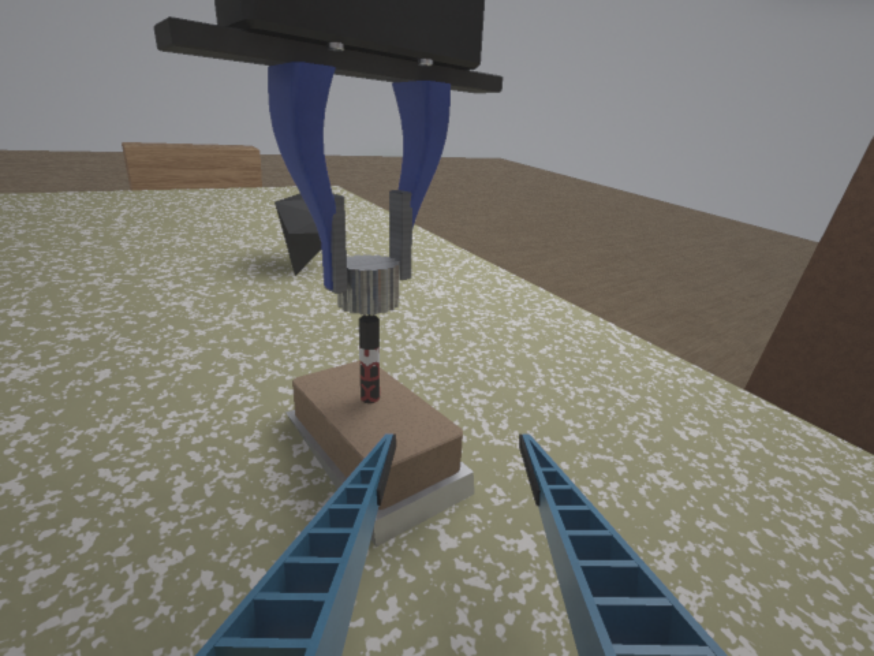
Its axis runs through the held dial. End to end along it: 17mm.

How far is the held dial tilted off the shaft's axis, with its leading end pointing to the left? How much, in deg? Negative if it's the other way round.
0

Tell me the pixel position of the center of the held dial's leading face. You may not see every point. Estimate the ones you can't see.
(368, 304)

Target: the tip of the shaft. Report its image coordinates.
(368, 317)

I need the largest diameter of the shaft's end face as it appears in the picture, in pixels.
18 px

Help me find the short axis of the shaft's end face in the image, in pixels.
6 px

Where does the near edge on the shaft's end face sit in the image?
(369, 321)

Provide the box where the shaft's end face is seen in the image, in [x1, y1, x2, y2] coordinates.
[359, 314, 377, 321]

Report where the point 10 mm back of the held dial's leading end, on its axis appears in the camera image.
(368, 279)

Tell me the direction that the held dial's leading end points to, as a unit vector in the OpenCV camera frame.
[-0.04, 0.92, 0.38]

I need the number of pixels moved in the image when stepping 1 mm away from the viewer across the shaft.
0.9

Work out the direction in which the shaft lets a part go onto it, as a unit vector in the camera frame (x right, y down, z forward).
[-0.04, 0.92, 0.38]

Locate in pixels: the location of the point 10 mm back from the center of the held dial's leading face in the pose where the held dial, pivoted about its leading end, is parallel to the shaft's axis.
(368, 279)

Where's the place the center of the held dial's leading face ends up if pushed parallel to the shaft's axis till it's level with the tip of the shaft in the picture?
(368, 317)

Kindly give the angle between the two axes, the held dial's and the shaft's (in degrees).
0°
